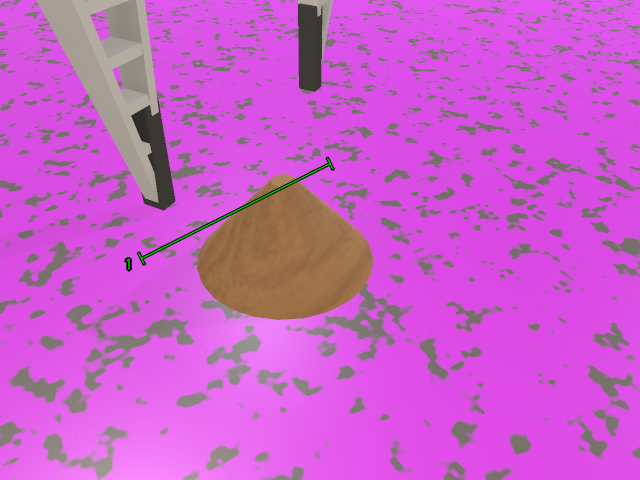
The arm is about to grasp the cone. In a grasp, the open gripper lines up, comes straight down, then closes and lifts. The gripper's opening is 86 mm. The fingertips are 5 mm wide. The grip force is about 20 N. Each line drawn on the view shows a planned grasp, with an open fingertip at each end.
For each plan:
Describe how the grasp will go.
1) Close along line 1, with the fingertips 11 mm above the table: It slips out as the fingers close.
